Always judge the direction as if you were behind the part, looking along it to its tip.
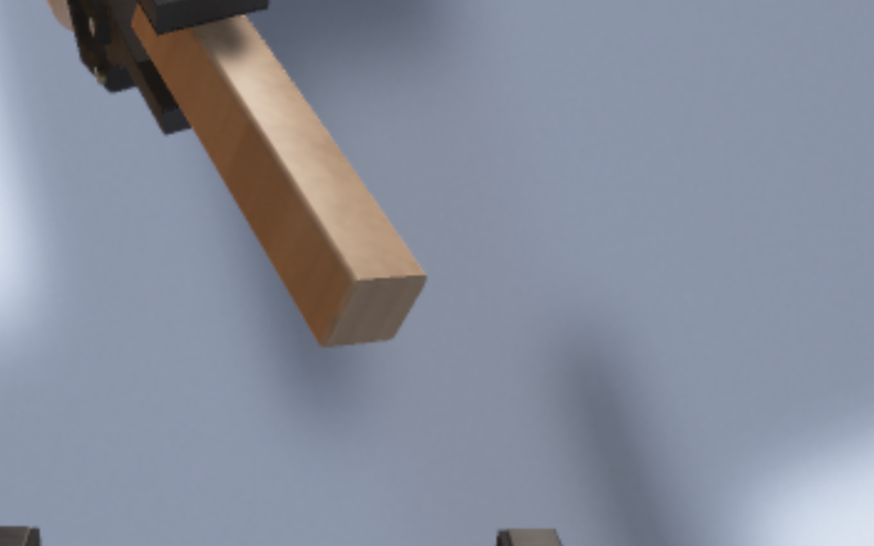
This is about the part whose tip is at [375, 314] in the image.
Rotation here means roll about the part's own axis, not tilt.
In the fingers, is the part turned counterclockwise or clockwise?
counterclockwise
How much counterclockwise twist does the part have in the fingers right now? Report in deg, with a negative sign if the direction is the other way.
20
